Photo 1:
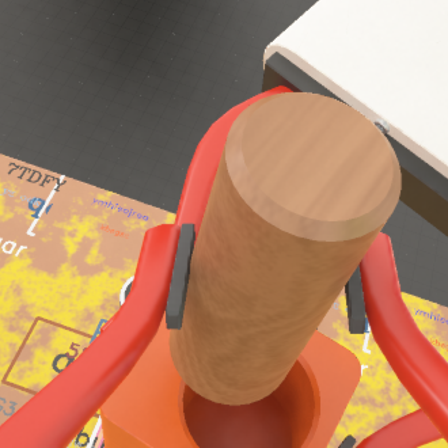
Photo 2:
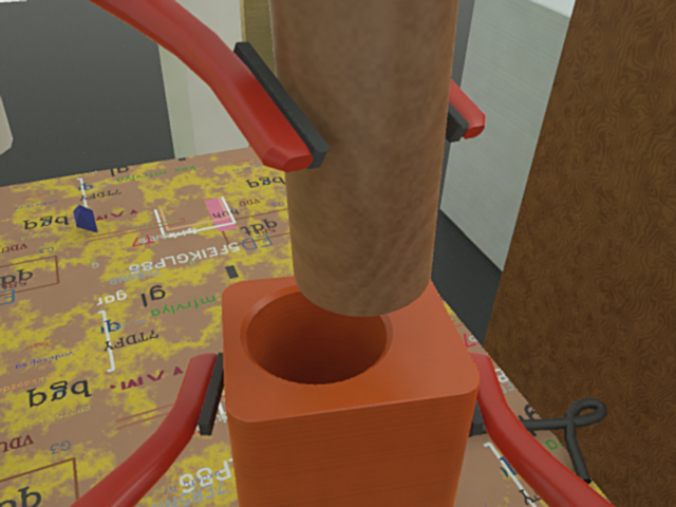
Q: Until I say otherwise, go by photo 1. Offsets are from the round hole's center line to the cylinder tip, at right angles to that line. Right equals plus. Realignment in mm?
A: 7.8 mm
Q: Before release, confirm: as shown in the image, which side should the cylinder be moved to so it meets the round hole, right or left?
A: Right
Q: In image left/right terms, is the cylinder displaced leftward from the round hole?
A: Yes
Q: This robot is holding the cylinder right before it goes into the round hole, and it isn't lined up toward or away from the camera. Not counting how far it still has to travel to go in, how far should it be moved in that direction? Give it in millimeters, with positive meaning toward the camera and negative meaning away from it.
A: +4.7 mm
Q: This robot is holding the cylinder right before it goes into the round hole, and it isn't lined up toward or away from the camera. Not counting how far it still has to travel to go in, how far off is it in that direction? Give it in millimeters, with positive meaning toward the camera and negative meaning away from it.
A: -4.7 mm
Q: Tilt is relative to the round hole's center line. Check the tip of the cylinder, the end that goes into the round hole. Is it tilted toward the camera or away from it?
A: Toward the camera
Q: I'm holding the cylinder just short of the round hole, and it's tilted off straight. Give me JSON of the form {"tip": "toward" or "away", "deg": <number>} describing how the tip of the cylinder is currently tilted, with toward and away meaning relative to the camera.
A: {"tip": "toward", "deg": 4}
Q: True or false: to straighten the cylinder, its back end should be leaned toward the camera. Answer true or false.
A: true
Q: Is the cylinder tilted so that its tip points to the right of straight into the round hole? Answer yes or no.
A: no
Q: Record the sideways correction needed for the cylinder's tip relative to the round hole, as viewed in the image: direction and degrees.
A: Right, 4°
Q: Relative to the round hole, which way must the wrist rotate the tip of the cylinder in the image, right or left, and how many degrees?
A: Right, 4 degrees
